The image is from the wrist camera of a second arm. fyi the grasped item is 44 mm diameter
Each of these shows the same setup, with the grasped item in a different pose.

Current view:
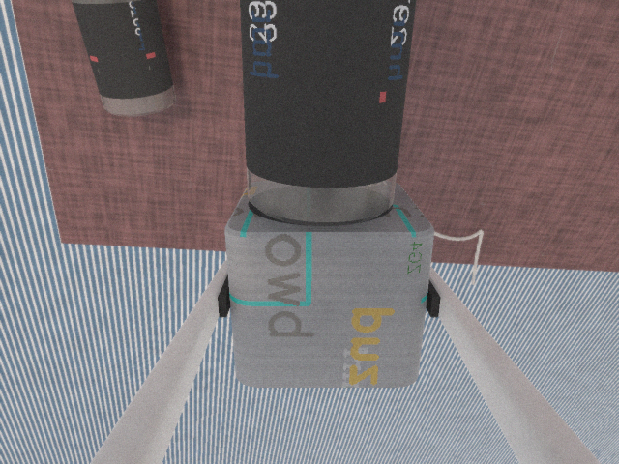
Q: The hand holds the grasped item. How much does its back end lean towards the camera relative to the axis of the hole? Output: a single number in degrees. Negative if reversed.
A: 4
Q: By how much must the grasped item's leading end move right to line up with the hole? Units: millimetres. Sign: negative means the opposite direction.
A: 0.0
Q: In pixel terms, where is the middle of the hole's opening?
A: (320, 201)
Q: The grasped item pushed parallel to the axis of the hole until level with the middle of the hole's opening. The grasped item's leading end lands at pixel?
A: (320, 205)
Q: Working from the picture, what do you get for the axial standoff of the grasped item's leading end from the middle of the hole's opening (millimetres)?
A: 1.6 mm

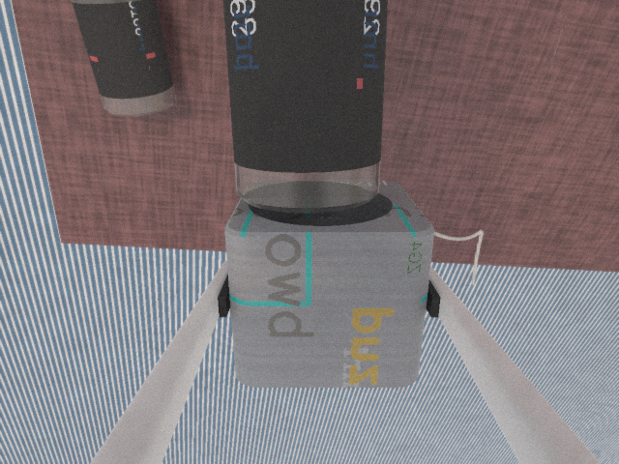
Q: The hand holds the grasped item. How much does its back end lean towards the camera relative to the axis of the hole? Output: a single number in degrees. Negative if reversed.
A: -1
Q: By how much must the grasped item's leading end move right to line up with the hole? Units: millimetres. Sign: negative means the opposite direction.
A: 3.8
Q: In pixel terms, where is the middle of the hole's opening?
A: (320, 201)
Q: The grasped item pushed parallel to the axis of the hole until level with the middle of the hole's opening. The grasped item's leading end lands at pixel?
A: (307, 201)
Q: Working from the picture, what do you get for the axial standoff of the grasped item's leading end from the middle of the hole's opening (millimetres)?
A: 2.3 mm

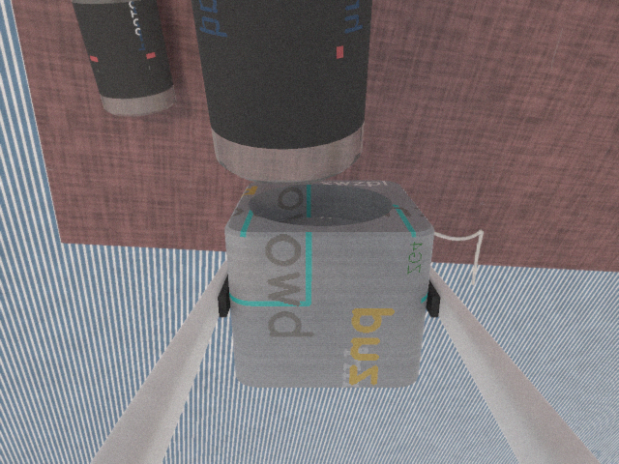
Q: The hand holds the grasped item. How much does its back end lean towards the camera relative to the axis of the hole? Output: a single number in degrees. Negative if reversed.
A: 16
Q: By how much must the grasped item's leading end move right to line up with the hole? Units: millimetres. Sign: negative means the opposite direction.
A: 9.5
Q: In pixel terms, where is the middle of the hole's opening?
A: (320, 201)
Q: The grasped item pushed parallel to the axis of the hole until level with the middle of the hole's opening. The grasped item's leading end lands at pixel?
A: (290, 201)
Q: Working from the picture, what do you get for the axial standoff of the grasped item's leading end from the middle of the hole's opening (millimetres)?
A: 15.6 mm
